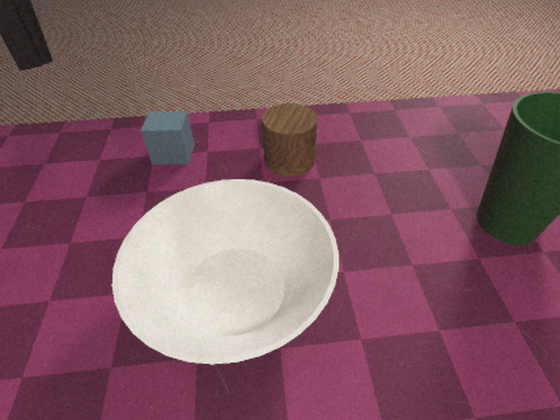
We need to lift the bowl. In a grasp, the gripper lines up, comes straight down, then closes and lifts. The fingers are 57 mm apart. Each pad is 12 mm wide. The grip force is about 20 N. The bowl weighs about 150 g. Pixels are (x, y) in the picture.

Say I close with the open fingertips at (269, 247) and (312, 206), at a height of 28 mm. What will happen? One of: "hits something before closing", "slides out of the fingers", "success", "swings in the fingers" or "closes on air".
swings in the fingers
